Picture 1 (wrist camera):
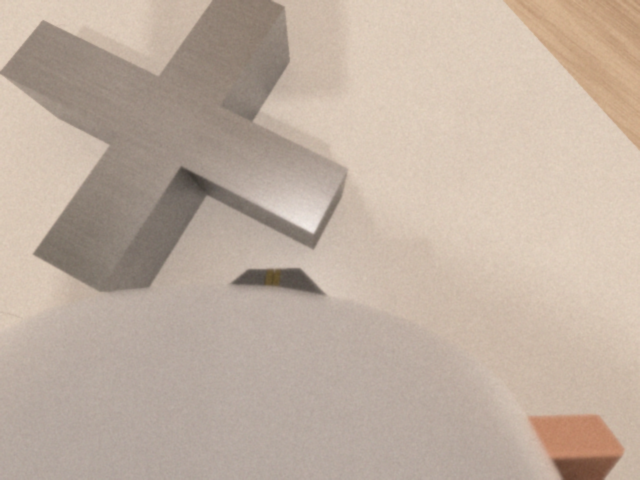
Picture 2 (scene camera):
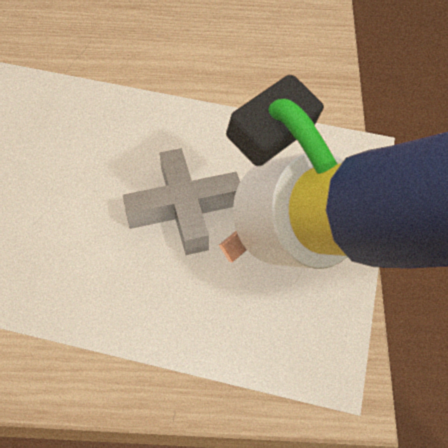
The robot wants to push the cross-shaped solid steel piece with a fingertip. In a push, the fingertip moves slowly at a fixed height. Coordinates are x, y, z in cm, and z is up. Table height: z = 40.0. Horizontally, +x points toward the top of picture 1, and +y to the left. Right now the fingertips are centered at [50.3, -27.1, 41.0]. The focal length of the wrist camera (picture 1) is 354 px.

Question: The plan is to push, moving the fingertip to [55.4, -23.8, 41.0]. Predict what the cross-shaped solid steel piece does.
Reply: It slides along with almost no turn.
